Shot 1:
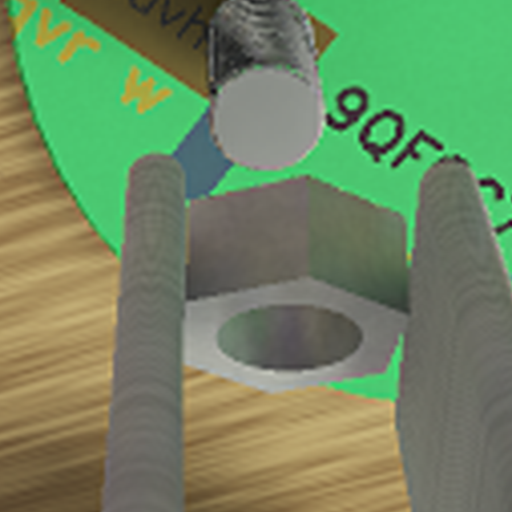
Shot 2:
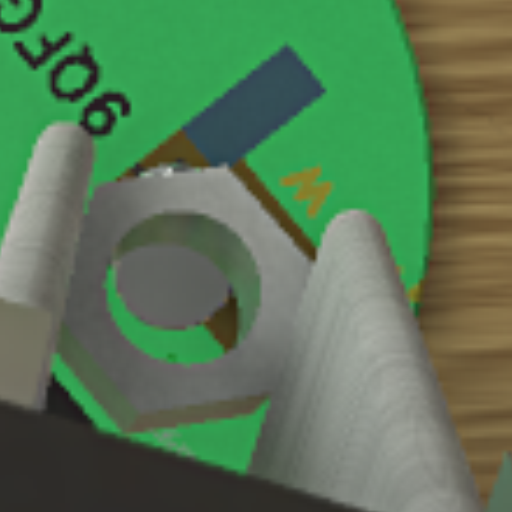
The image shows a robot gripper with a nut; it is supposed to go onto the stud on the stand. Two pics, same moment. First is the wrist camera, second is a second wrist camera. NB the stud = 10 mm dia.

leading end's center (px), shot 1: x=287, y=237
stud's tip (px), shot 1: x=267, y=120
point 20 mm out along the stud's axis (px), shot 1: x=277, y=232
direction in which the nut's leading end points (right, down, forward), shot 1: [0.04, -0.87, 0.49]
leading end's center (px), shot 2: x=166, y=315
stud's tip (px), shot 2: x=173, y=274
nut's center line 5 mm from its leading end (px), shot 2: x=176, y=298
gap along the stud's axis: 17.4 mm
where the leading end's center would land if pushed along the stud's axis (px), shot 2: x=168, y=250
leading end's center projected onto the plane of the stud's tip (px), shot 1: x=277, y=140

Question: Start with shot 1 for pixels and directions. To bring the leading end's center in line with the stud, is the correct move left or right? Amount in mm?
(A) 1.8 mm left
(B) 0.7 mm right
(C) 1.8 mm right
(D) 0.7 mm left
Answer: D

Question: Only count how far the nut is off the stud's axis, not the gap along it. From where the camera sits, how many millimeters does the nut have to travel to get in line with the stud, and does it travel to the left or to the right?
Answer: 0.7 mm, to the left

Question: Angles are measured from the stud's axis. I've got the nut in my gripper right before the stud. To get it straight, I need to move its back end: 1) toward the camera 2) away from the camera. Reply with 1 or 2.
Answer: 1

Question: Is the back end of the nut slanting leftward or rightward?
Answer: It slants leftward.

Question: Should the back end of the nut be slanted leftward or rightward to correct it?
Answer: It should be slanted rightward.

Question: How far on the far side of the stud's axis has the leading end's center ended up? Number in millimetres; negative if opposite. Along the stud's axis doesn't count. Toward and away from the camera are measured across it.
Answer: 1.9
